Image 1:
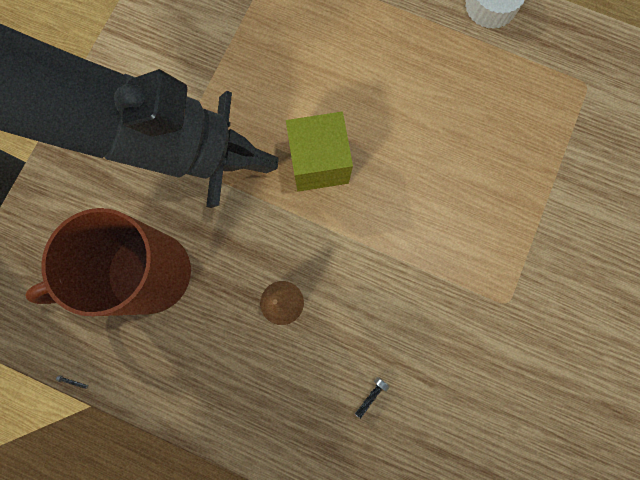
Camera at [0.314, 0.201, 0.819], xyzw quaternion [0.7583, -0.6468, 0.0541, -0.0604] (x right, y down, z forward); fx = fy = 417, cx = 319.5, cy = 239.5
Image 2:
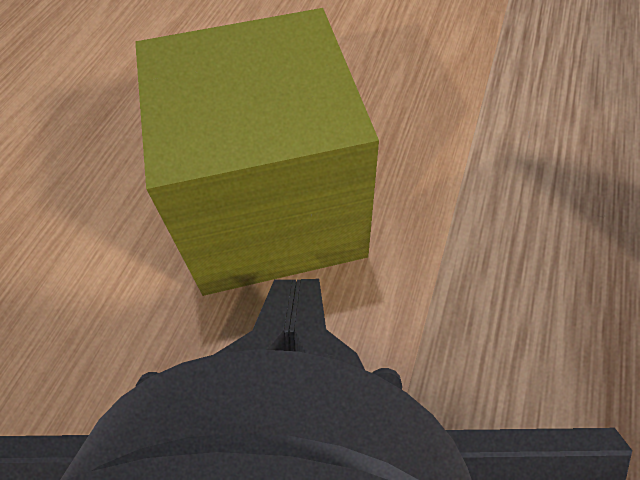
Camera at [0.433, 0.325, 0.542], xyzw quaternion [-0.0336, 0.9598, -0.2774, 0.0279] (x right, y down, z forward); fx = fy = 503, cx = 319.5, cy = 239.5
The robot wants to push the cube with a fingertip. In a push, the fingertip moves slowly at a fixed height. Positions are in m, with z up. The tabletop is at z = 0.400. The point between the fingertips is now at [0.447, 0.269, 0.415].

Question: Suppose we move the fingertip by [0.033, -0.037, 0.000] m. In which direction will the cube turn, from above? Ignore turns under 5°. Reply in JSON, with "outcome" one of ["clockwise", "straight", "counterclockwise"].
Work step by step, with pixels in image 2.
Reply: The push goes from [298, 314] to [205, 200].
In image 2, it goes mostly up.
The center of mass is at [260, 157]. Projected to the push's height, it's at [265, 182].
The push's line passes left of the center of mass.
Pushing up, left of the center of mass, turns it clockwise.
Answer: {"outcome": "clockwise"}
